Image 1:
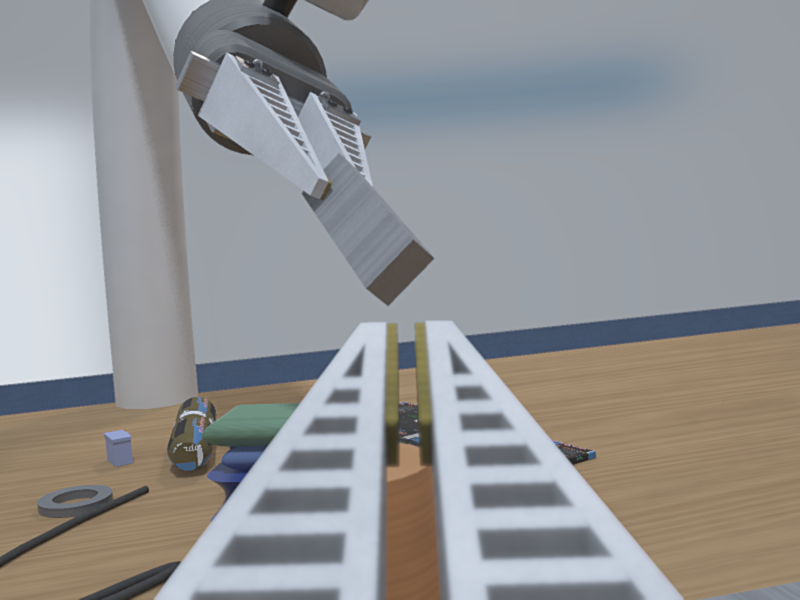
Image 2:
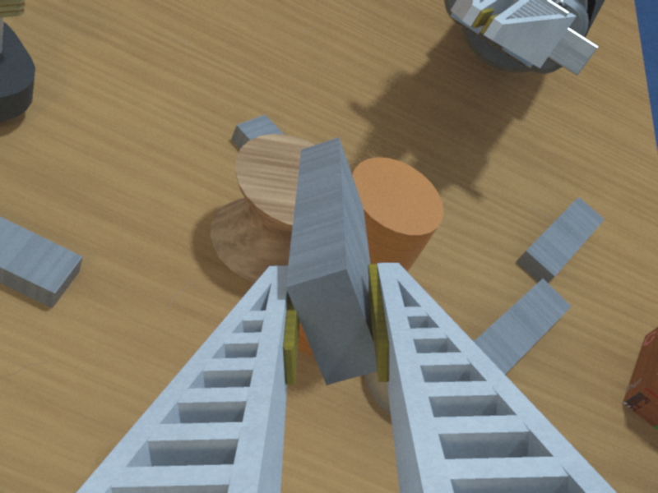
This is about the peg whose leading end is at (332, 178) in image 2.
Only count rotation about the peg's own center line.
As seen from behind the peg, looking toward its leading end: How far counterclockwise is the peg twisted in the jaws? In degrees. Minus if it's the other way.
17.2

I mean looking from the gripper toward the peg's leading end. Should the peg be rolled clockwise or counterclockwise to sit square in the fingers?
Clockwise
